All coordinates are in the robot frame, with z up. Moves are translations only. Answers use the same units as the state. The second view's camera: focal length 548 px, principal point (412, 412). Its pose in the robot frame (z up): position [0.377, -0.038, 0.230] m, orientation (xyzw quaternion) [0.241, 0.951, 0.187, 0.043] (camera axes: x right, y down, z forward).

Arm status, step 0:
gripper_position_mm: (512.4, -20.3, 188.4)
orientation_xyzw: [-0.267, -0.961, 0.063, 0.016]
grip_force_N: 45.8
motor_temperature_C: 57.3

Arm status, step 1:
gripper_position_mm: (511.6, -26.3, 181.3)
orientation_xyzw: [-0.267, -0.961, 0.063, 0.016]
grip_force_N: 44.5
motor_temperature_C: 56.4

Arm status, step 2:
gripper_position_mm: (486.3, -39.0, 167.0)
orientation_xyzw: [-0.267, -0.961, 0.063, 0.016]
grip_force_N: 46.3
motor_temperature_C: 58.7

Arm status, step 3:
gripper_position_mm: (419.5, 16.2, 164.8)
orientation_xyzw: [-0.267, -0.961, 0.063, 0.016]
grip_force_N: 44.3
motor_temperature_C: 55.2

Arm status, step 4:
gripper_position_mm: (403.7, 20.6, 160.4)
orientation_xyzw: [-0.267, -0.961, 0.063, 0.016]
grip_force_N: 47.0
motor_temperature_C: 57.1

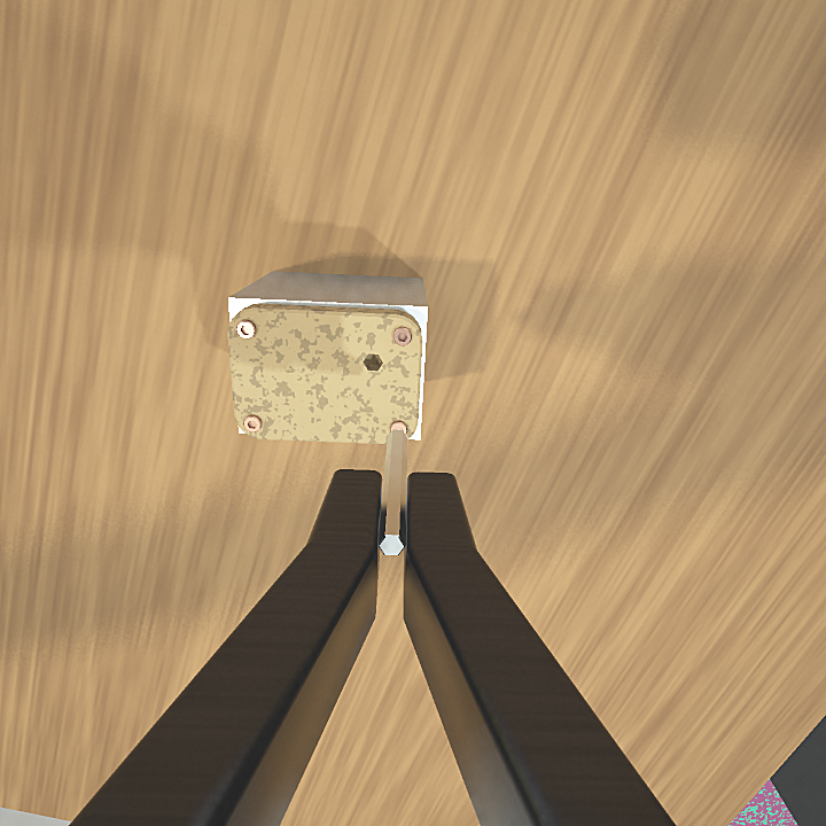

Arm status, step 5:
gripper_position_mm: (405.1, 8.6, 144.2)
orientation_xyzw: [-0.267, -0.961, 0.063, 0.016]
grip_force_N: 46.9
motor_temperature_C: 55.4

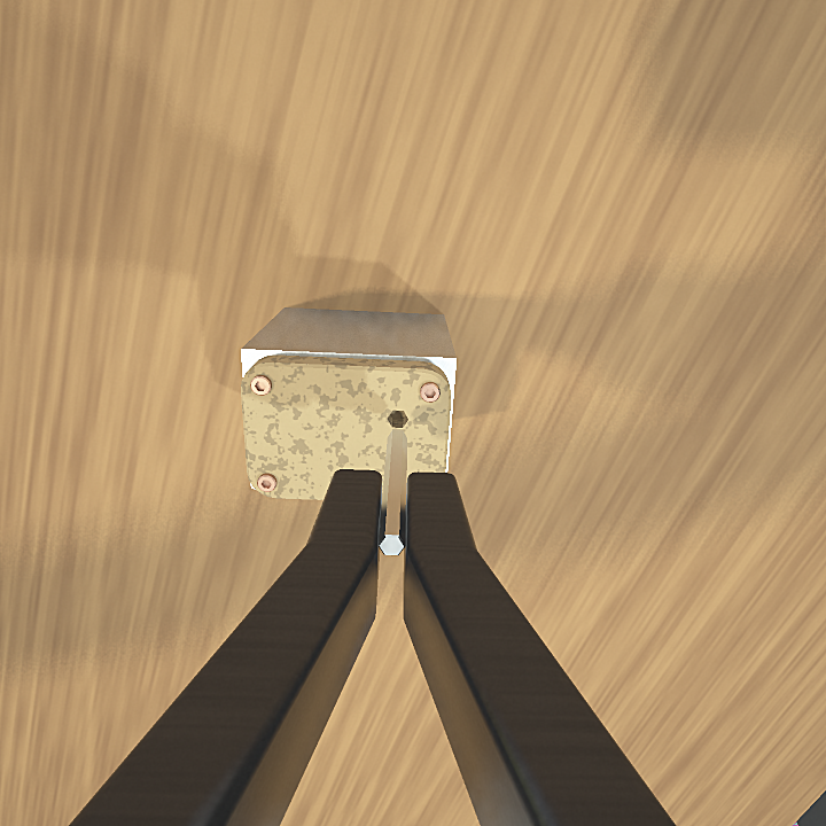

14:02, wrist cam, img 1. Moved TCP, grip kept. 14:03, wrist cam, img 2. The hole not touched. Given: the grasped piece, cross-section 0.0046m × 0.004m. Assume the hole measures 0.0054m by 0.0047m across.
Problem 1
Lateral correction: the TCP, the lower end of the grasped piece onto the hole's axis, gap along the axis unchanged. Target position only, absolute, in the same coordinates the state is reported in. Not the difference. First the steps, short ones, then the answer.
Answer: Now at (405.1, 8.6, 144.2)
Move by (0.1, 0.0, 0.0)
x: 405.1 + 0.1 = 405.2
y: 8.6 + 0.0 = 8.6
z: 144.2 + 0.0 = 144.2
So: (405.2, 8.6, 144.2)

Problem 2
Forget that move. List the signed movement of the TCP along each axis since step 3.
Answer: (-14.4, -7.6, -20.6)

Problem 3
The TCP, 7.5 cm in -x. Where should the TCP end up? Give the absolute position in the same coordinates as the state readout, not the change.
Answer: (330.1, 8.6, 144.2)
